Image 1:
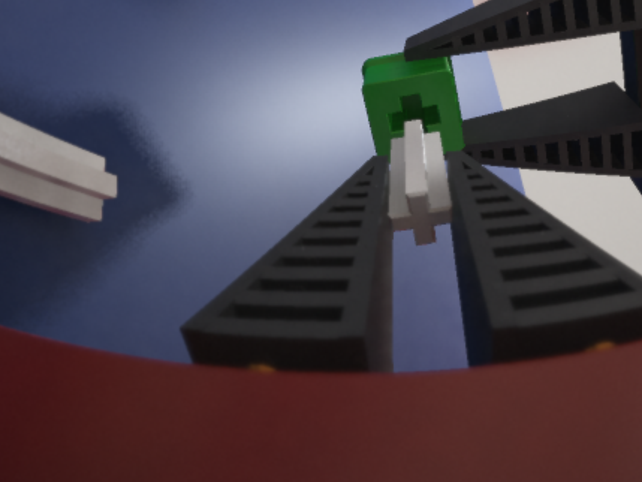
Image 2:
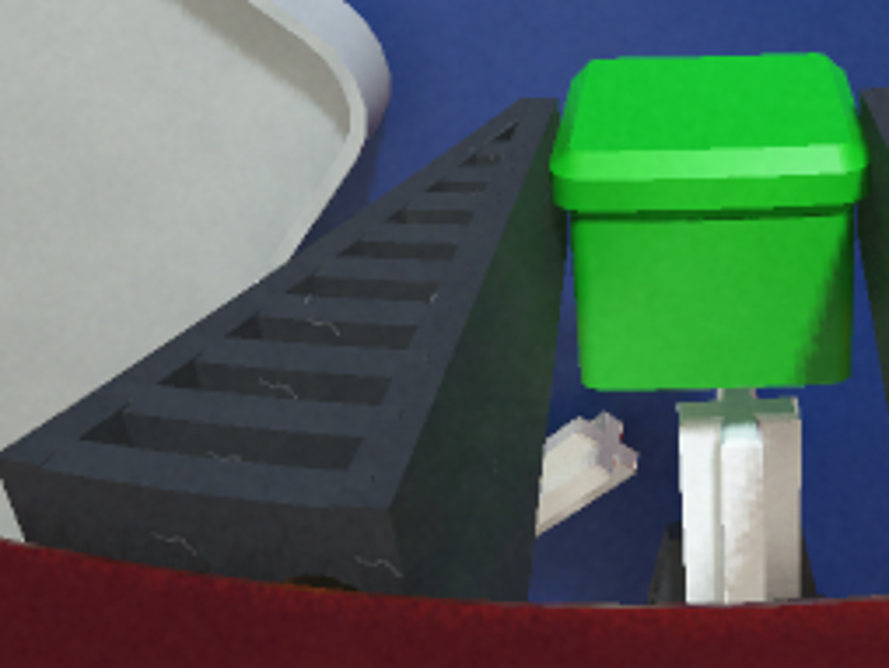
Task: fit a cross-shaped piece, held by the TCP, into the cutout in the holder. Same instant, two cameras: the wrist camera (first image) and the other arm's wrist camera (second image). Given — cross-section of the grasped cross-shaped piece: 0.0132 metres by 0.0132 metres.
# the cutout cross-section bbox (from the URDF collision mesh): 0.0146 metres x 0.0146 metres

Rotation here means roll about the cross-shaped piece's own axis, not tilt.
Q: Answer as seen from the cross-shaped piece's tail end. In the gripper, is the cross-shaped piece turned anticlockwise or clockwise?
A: anticlockwise
